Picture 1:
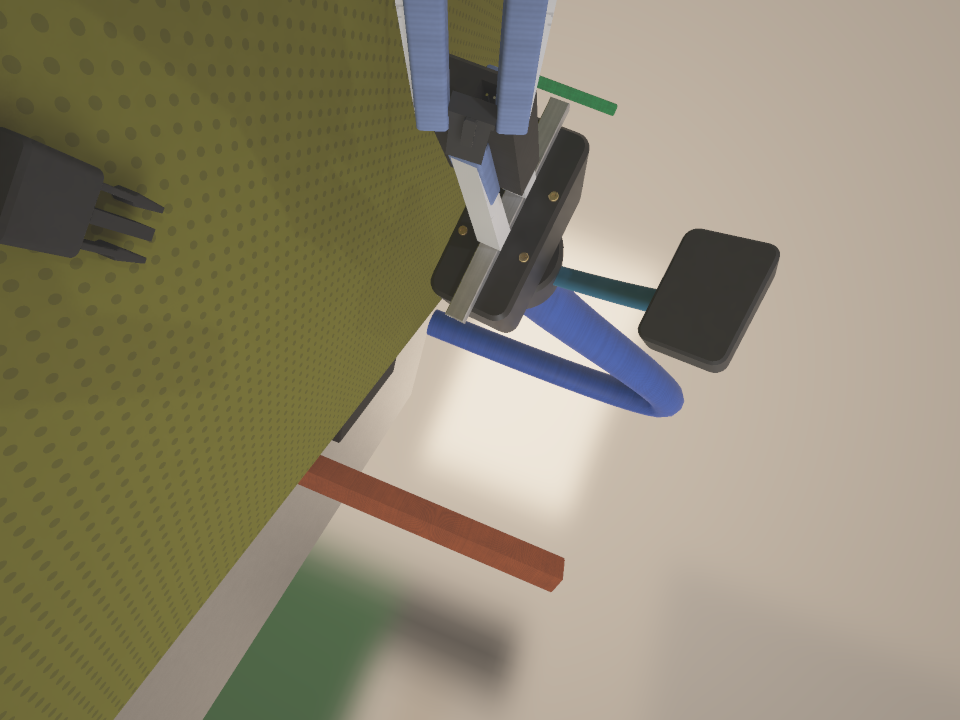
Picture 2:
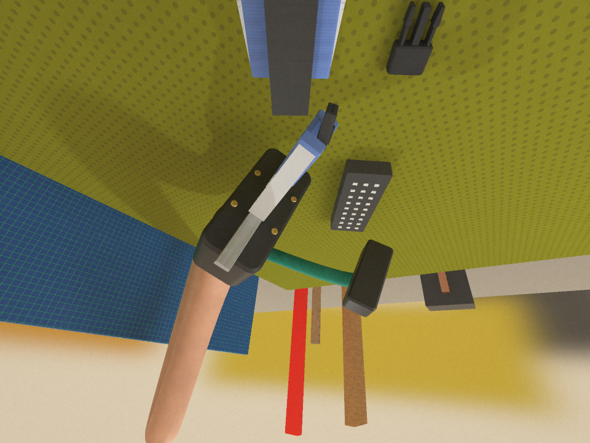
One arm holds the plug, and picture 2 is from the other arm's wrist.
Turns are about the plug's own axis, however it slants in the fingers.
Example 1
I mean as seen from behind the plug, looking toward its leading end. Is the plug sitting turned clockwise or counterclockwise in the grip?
Clockwise

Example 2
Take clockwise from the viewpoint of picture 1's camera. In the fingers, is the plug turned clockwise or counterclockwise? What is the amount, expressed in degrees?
Clockwise, 12.2°

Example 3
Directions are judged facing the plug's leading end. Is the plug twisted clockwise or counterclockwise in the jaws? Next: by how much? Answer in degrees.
Counterclockwise, 12.2°
